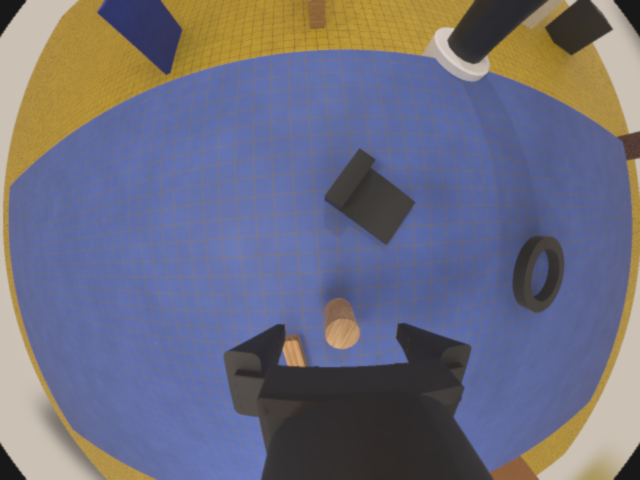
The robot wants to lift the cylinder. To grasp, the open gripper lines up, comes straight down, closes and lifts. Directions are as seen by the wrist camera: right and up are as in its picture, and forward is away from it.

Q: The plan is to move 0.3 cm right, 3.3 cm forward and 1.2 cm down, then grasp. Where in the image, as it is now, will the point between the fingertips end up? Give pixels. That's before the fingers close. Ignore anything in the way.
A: (341, 331)

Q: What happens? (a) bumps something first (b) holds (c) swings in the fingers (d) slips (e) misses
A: b
